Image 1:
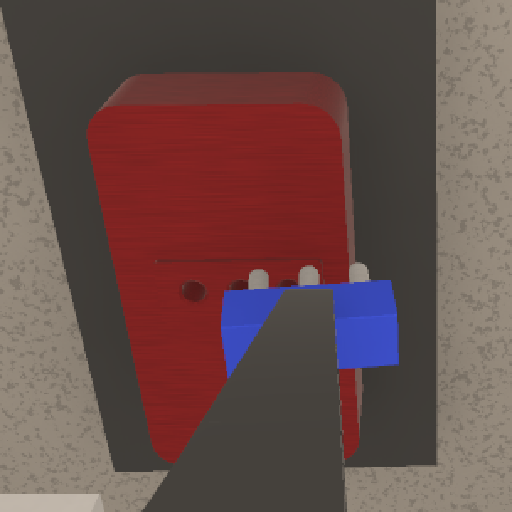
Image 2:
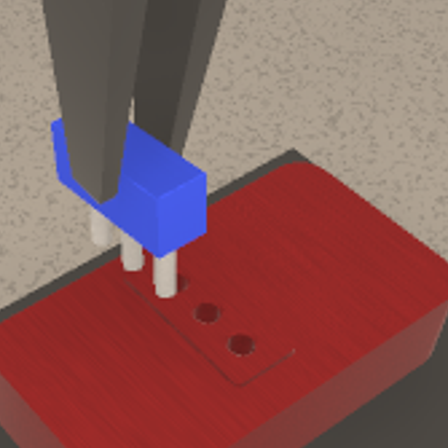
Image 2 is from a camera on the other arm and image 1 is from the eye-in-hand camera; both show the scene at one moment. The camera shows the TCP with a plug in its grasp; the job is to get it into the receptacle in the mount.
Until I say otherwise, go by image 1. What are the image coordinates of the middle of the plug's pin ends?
(308, 274)
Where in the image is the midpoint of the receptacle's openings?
(241, 292)
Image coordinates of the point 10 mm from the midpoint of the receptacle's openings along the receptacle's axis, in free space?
(234, 312)
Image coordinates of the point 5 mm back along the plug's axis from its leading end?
(309, 284)
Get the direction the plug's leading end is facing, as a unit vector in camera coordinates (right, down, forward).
[-0.14, -0.53, 0.84]
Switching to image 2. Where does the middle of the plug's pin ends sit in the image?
(133, 264)
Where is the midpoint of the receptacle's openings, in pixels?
(207, 310)
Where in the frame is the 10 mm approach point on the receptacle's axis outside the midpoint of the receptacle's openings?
(210, 281)
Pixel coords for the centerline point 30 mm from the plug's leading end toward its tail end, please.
(126, 158)
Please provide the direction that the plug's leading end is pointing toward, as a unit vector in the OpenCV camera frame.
[0.08, 0.67, 0.74]
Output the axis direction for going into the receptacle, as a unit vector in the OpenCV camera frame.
[0.02, 0.60, 0.80]
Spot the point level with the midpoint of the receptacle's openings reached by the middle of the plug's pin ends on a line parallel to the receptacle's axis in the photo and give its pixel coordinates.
(132, 280)
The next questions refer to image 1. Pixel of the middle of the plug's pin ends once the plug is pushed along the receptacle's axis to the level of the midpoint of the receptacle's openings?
(310, 263)
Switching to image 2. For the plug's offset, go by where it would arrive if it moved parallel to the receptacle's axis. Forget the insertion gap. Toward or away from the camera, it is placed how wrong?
Too far away from the camera
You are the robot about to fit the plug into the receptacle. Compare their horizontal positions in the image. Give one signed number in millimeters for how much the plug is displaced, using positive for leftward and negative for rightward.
+18 mm
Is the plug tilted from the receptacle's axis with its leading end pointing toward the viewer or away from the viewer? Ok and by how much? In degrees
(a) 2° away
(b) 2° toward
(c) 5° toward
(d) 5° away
c
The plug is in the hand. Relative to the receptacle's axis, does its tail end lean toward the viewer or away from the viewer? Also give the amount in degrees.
Away, 5°
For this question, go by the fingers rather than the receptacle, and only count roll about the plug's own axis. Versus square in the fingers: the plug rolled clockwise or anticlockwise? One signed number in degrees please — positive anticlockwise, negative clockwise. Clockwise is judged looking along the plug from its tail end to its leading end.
0
